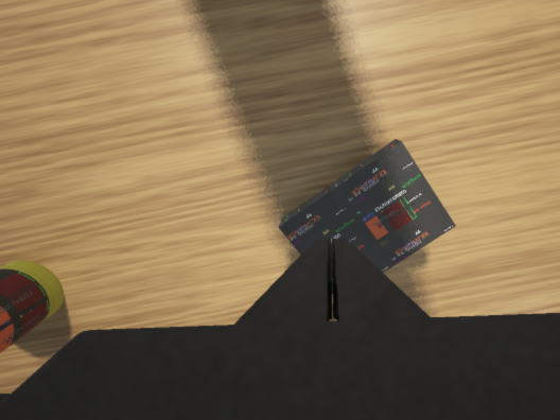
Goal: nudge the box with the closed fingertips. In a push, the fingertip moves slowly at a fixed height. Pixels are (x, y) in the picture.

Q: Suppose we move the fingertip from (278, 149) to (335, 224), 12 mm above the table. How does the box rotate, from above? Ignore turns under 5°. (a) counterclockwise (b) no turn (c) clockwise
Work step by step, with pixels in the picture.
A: In the picture, it goes mostly down.
The center of mass is at (366, 221).
The push's line passes left of the center of mass.
Pushing down, left of the center of mass, turns it counterclockwise.
Answer: a
